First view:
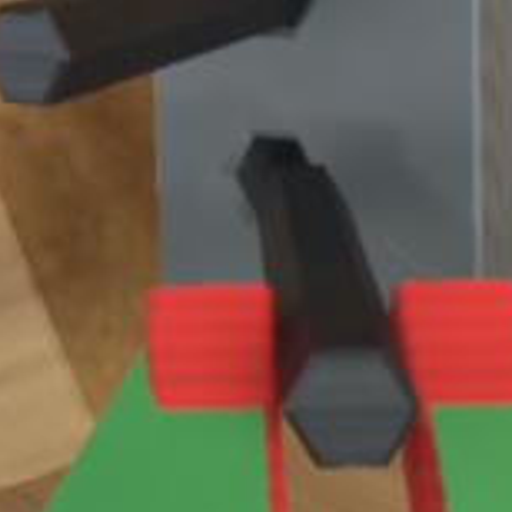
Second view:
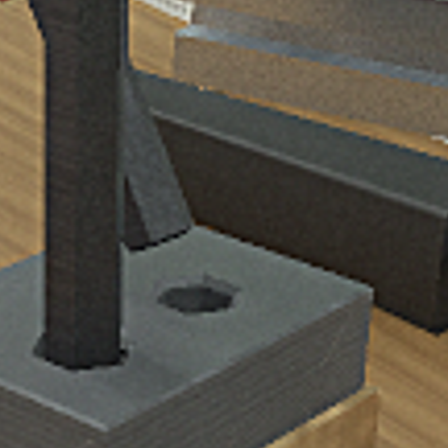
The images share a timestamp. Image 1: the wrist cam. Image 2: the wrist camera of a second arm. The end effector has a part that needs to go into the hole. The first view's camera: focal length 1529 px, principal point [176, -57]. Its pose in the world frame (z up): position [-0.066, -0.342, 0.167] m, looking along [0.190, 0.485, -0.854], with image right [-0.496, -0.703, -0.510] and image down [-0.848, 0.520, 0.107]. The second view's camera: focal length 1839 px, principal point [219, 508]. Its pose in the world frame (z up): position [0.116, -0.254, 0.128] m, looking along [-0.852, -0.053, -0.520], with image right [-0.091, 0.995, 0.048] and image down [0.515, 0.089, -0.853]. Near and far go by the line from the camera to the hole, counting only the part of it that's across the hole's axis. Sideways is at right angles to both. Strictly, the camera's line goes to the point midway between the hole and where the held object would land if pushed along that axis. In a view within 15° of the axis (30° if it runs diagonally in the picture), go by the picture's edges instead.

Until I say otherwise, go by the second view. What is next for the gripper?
Swing the part's rear end 24 deg to the right and 18 deg nearer to the camera, pivoting on its tip. Shift the part 0.0038 m to the right and 0.0034 m nearer to the camera. Then guide it straight in.
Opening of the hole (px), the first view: [271, 180]
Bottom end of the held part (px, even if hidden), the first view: [300, 202]
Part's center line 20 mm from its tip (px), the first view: [317, 270]
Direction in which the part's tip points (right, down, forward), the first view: [0.02, -0.08, 1.00]
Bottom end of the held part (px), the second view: [162, 241]
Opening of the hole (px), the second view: [195, 293]
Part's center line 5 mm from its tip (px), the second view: [145, 197]
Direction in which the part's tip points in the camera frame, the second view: [0.36, 0.91, 0.22]
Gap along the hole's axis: 0.0044 m
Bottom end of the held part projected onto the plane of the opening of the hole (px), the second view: [160, 279]
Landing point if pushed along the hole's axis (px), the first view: [322, 190]

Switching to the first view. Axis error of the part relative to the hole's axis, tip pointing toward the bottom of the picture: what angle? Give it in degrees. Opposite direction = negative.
-14

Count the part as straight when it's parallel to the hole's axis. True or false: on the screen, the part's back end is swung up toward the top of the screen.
False
